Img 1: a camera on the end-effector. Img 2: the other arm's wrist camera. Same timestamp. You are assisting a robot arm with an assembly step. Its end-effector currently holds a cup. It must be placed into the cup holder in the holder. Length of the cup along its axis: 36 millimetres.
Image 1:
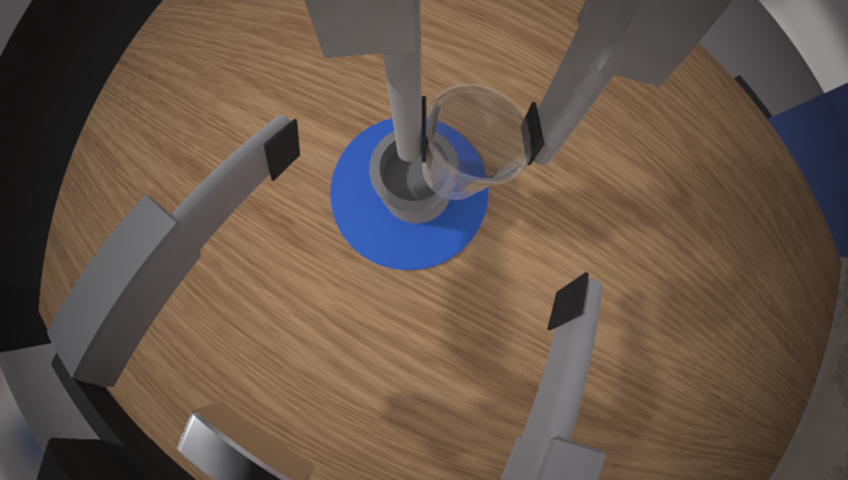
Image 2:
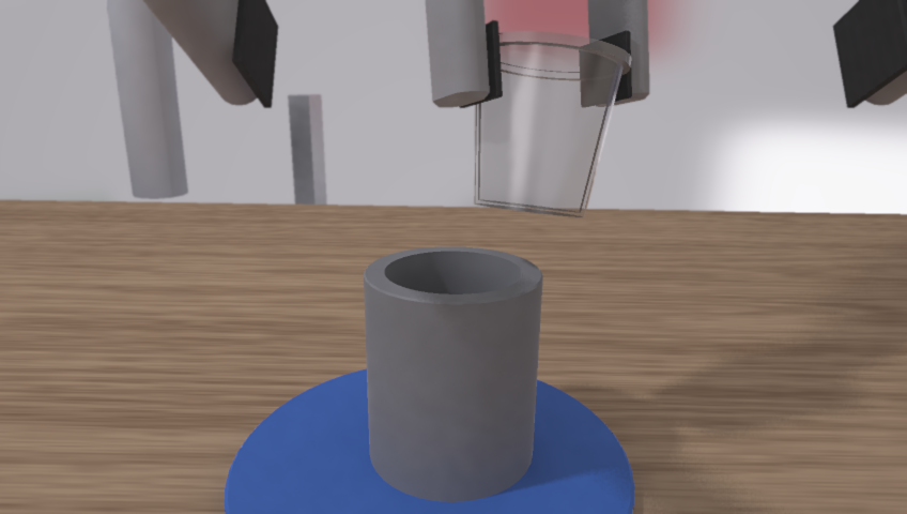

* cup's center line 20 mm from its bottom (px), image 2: [539, 124]
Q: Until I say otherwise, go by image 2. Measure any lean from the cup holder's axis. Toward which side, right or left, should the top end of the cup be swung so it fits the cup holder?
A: left
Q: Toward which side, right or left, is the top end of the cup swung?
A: right
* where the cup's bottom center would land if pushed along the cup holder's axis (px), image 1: [450, 178]
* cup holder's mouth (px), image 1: [414, 166]
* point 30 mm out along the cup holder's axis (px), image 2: [454, 142]
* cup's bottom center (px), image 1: [453, 169]
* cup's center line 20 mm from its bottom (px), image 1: [467, 150]
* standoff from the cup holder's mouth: 14.2 mm
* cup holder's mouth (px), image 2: [453, 270]
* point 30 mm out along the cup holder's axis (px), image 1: [411, 143]
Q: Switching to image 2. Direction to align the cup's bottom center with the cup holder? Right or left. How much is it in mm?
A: 17.3 mm left
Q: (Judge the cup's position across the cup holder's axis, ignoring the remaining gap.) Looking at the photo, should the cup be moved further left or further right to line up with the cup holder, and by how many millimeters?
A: Further left, 17.3 mm
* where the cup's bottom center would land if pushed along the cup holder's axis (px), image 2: [525, 267]
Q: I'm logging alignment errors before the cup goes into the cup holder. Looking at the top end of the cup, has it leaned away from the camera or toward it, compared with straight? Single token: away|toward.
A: away
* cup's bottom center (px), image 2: [528, 210]
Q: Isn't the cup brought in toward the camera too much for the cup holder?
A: No
